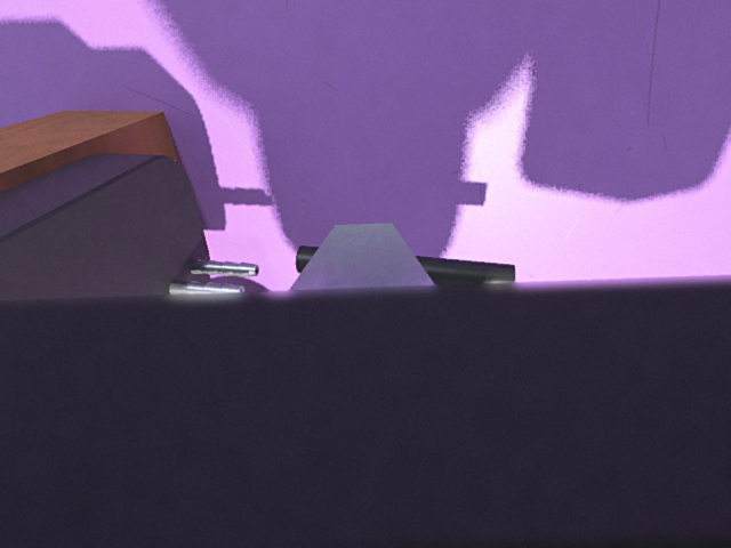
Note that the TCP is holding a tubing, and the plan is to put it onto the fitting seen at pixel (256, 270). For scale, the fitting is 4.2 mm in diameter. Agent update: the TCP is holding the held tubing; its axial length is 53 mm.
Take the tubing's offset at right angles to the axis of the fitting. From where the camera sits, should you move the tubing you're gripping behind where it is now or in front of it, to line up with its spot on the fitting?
Behind

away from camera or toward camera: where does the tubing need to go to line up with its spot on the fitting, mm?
away from camera, 5 mm

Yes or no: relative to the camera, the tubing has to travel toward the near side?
No

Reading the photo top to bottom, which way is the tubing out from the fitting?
Toward the top

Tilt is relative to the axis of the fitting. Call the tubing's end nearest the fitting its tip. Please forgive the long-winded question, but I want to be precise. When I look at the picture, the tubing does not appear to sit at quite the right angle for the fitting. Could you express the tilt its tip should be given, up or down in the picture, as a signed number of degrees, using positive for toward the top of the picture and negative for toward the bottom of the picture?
-2°

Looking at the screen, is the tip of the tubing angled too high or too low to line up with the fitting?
Too high
